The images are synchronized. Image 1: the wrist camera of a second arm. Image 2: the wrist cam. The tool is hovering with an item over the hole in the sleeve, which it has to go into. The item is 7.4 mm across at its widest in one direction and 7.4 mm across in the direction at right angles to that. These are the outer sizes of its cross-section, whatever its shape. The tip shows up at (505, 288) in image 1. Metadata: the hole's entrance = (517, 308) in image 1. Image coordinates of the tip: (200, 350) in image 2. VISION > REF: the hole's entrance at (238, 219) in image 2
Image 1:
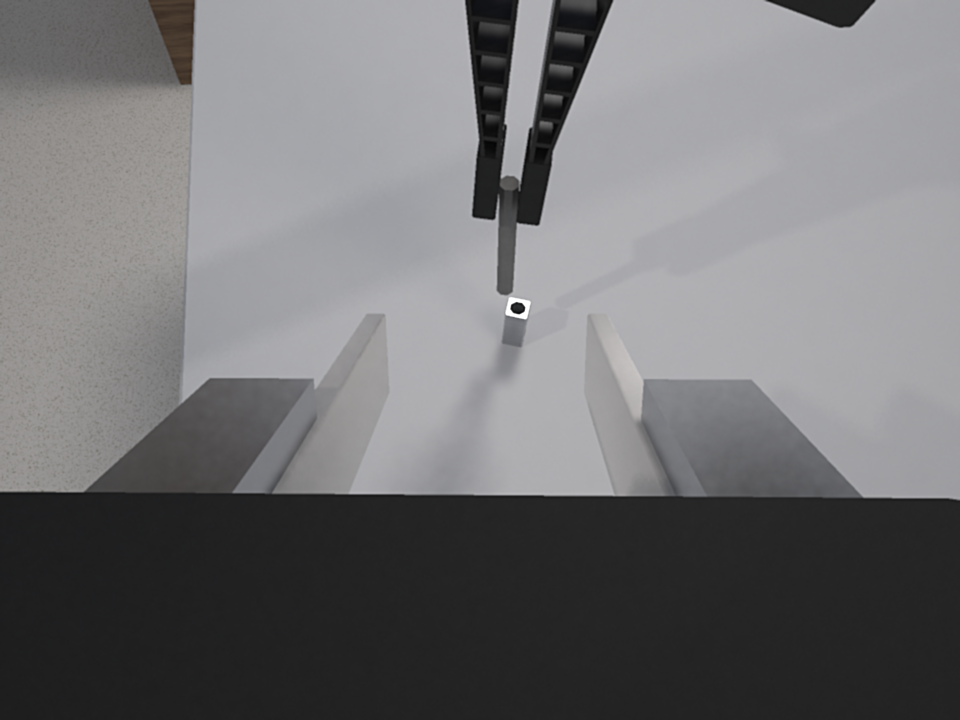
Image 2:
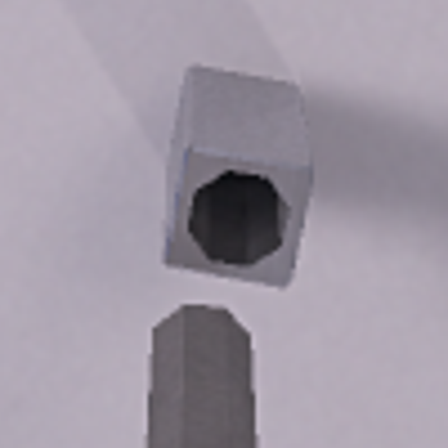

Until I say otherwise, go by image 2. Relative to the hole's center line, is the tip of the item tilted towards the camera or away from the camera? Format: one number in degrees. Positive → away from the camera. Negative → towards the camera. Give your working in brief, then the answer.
If it were straight, the item would be seen about 22° from end-on
It's seen about 25° from end-on
Its back end leans 25 - 22 = 3° away from the camera, so its tip points towards the camera
Answer: -3
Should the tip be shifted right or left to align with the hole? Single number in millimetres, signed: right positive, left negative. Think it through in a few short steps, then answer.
Tip at (200, 350), hole at (238, 219)
Gap along the axis ≈ 10.6 mm
Pushed straight in, it lands at (200, 299)
Its miss has a component of 40.6 px left
Scale that way ≈ 12.57 px/mm
Offset = 40.6 / 12.57 = 3.2 mm
Answer: 3.2
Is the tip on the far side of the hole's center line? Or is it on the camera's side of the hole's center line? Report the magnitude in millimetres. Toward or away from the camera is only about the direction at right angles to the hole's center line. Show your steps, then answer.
Image 2: tip at (200, 350), hole at (238, 219)
Image 1: tip at (505, 288), hole at (517, 308)
Let g be the gap along the axis, d the offset away from image 2's camera, and s the offset to the right in image 2
s ≈ -3.2 mm
In image 2 it looks 9.7 mm out along the axis: 0.32 g + 0.95 d + 0.03 s = 9.7
In image 1 it looks 7.9 mm out along the axis: 0.57 g - 0.13 d - 0.81 s = 7.9
Solving: g = 10.8 mm, d = 6.7 mm
Answer: 6.7 mm to the far side
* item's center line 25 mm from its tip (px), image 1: (506, 253)
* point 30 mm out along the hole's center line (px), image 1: (523, 268)
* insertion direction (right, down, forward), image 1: [-0.04, 0.51, 0.86]
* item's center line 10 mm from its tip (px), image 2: (200, 409)
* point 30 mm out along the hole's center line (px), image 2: (247, 366)
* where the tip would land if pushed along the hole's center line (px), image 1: (503, 302)
